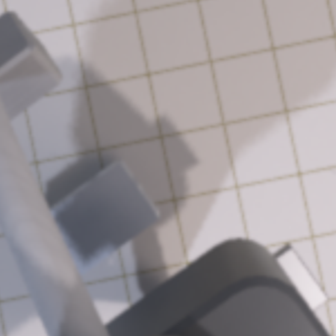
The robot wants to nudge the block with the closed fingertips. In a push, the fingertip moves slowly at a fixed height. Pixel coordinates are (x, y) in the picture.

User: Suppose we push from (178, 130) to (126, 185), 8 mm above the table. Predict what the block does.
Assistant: It slides along with almost no turn.
